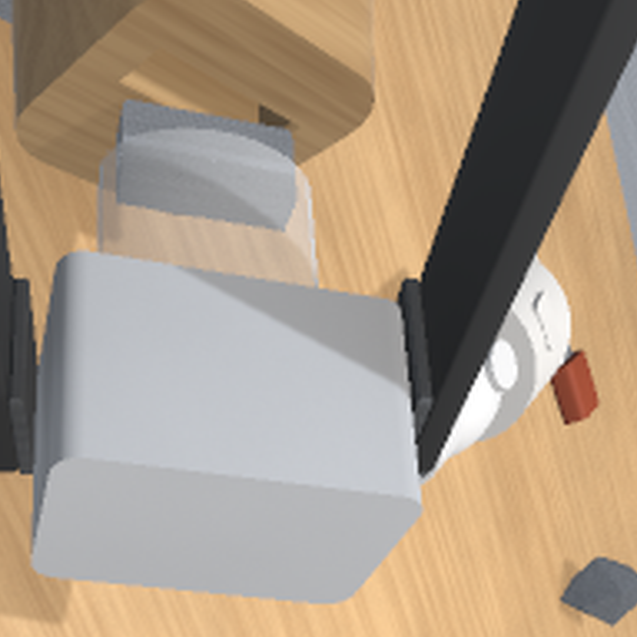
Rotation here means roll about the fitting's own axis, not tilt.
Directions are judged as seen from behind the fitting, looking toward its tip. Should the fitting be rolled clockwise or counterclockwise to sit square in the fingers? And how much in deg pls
counterclockwise, 11 degrees
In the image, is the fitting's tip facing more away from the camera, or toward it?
away
